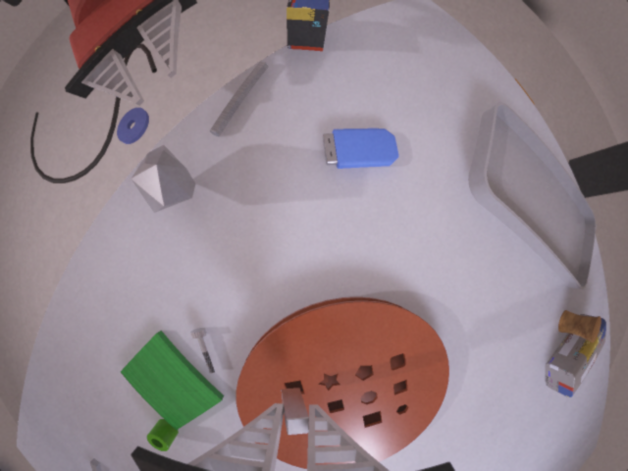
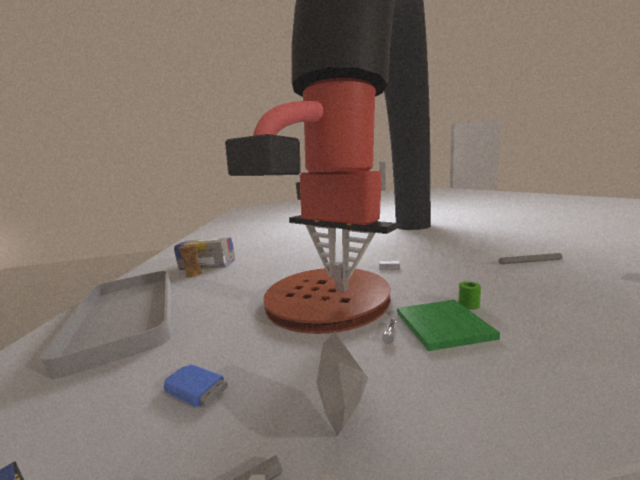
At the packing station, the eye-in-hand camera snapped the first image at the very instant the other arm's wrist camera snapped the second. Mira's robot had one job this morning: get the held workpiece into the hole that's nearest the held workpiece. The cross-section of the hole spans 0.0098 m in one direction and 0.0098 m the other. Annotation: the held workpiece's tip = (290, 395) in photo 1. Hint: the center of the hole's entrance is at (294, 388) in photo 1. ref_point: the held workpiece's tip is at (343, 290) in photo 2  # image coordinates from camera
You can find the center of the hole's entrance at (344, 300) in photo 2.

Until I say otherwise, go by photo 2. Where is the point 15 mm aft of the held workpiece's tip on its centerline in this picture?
(339, 276)
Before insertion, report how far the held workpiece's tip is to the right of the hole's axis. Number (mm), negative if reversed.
-0.6
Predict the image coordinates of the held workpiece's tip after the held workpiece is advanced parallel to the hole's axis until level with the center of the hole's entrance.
(344, 302)
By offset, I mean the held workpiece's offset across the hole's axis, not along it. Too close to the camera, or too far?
Too close.
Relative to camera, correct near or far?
Far
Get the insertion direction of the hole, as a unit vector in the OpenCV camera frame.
[0.10, 0.97, 0.24]
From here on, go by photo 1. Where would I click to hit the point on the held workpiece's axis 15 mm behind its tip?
(294, 410)
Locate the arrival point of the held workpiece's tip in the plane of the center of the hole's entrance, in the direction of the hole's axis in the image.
(291, 383)
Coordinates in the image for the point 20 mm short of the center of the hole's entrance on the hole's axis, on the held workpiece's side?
(294, 408)
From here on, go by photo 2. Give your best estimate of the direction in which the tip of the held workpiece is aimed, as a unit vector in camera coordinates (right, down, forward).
[0.24, 0.95, 0.22]
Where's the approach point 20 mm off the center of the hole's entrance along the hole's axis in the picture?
(343, 281)
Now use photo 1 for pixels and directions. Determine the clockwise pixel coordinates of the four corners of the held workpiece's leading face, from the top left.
(282, 389), (298, 388), (298, 401), (282, 402)
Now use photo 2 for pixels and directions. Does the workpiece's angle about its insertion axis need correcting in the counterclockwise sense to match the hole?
Yes.
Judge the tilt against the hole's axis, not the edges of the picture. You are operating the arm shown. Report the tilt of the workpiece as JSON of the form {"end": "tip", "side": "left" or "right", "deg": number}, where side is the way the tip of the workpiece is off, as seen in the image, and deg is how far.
{"end": "tip", "side": "right", "deg": 8}
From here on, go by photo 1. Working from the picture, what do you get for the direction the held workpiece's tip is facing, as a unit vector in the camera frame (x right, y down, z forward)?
[-0.20, 0.11, 0.97]
